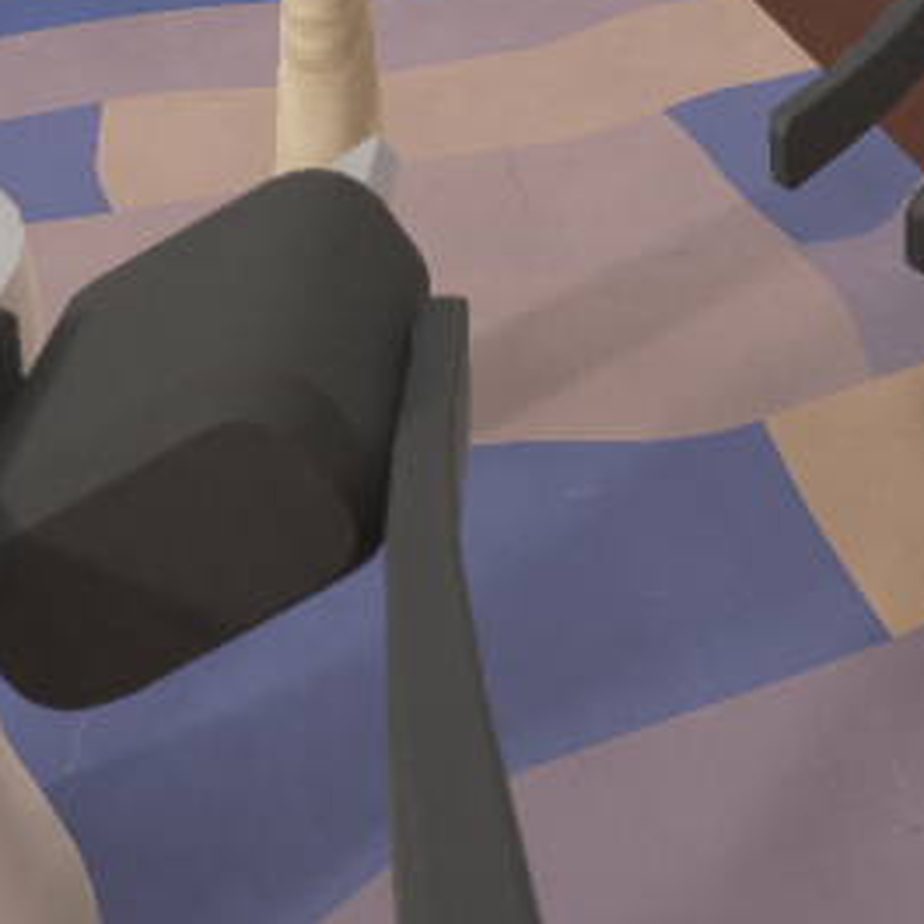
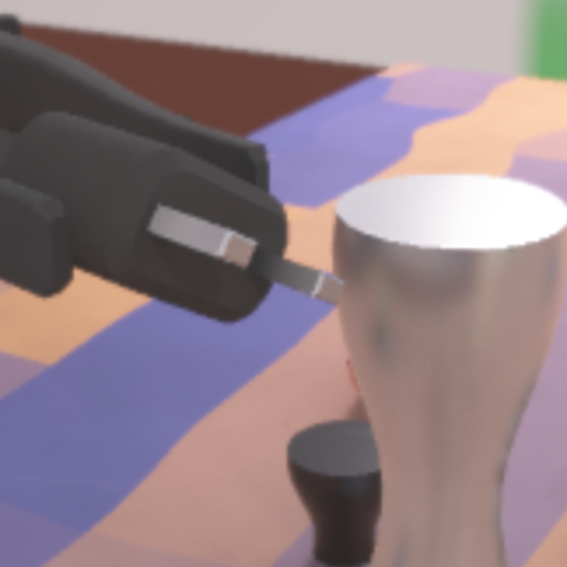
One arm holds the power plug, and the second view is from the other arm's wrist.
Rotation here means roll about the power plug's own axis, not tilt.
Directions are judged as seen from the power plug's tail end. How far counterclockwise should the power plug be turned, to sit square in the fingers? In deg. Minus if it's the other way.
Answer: -32
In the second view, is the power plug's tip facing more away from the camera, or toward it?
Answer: toward
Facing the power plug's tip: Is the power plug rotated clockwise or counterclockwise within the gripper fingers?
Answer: clockwise
